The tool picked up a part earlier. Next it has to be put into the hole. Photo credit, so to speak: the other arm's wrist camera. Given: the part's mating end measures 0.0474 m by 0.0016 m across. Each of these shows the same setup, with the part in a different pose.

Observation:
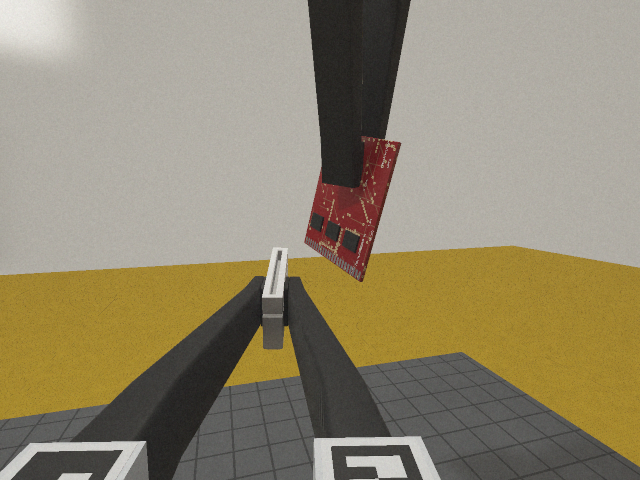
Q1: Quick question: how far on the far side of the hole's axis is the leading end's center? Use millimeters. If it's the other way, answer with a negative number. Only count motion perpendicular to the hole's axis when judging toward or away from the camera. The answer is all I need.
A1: 4.6

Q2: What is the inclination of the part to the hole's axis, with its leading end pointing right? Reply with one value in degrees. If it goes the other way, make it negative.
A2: -11.5

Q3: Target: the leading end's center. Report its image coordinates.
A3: [330, 260]

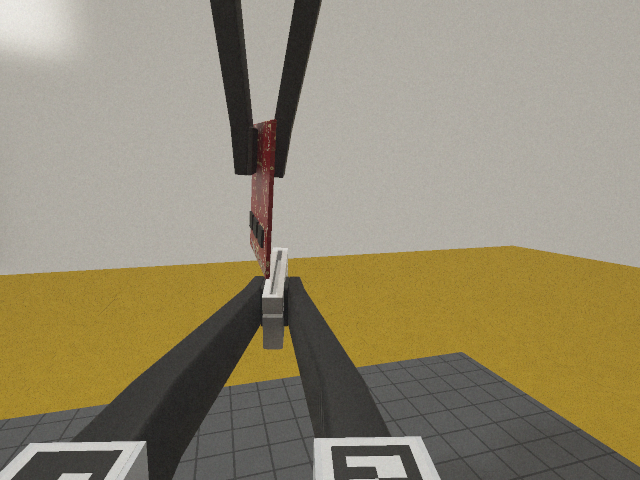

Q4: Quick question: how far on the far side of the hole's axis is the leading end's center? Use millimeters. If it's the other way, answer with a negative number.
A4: -2.7

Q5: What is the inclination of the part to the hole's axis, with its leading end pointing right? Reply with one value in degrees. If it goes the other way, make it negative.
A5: -3.3

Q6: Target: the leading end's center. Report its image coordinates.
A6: [258, 259]

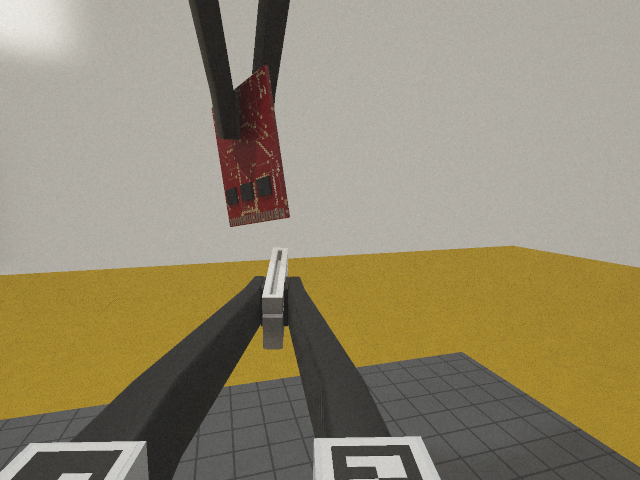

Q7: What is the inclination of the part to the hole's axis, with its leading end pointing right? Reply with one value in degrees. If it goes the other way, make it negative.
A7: 7.3

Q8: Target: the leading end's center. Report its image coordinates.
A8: [256, 222]

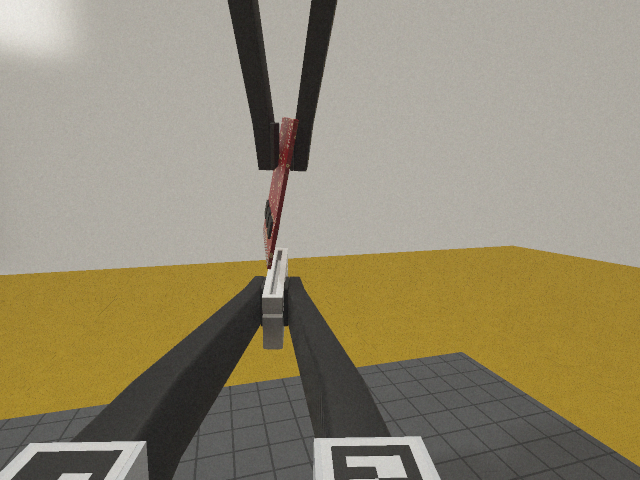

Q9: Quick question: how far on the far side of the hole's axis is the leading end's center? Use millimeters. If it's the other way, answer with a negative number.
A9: 4.4

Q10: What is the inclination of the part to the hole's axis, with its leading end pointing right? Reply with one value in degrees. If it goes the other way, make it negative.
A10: -10.5

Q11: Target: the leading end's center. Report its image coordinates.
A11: [266, 247]

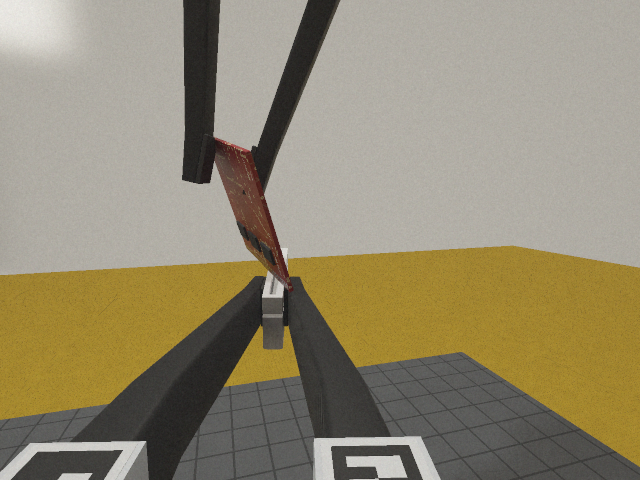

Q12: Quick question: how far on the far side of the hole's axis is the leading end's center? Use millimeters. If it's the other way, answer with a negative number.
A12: -1.5

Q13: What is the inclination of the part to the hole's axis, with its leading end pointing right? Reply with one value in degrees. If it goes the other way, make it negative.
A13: 14.8

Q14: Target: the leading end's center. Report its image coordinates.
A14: [267, 267]

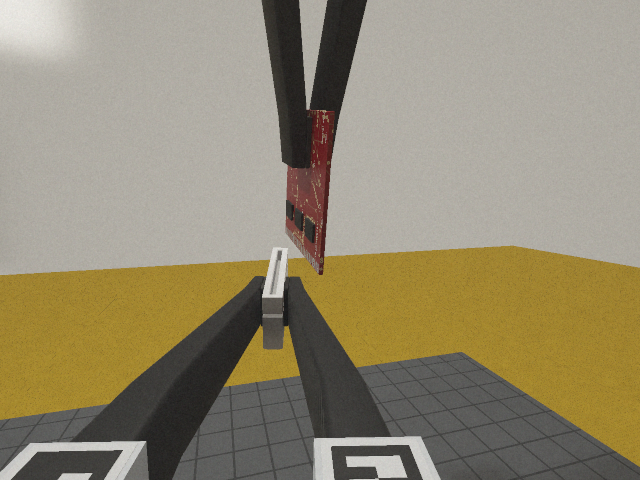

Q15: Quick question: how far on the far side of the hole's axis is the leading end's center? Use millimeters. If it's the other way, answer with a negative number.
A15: -6.4

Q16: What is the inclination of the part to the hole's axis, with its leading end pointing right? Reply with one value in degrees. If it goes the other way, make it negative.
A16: -1.8

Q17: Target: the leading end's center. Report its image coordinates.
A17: [301, 251]
